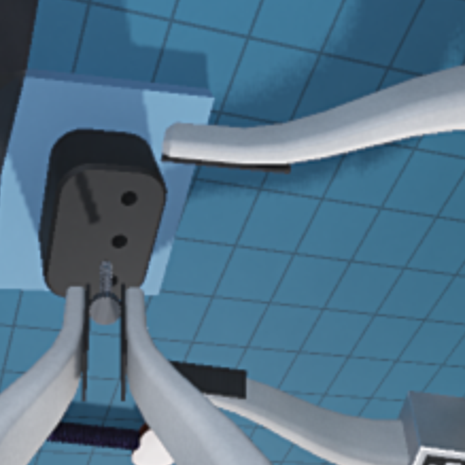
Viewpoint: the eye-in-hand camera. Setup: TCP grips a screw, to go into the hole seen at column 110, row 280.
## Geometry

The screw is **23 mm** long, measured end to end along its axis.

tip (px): (106, 265)
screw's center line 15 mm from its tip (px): (105, 294)
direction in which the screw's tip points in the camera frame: [0.01, -0.48, 0.88]
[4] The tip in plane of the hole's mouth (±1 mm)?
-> no
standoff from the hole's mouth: 5.4 mm
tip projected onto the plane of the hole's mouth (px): (103, 252)
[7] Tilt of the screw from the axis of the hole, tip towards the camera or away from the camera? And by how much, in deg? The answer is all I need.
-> 13° away
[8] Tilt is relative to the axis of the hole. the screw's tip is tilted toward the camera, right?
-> no
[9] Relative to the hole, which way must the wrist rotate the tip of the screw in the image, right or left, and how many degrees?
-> Left, 6 degrees
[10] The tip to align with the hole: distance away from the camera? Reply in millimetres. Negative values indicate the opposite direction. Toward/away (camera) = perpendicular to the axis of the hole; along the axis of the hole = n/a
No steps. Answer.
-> 9.8
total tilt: 15°
